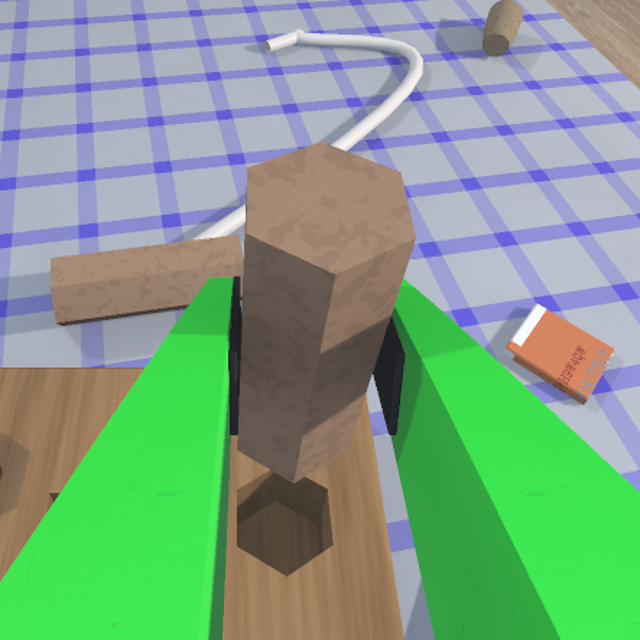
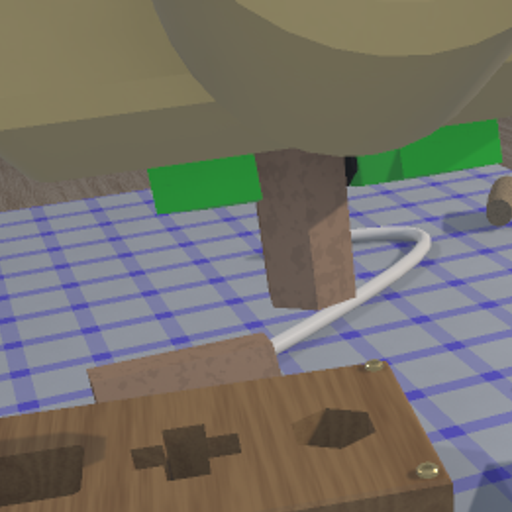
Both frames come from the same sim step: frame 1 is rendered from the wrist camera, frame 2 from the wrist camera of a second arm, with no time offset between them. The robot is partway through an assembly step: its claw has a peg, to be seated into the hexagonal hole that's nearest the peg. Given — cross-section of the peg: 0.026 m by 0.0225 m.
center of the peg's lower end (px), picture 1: (291, 421)
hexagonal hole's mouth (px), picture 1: (283, 516)
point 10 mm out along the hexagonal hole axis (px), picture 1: (286, 501)
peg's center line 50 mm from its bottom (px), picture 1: (315, 272)
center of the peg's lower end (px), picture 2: (312, 293)
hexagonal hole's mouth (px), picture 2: (333, 427)
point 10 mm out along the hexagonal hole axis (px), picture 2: (329, 396)
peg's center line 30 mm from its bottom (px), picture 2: (298, 176)
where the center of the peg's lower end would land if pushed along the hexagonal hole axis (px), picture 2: (327, 418)
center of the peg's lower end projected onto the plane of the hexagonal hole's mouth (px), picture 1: (279, 490)
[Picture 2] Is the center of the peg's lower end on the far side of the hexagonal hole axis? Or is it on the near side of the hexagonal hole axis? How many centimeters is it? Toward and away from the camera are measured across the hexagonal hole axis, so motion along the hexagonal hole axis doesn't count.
far side, 0.63 cm
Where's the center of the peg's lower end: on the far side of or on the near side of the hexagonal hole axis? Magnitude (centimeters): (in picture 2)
far side, 0.63 cm
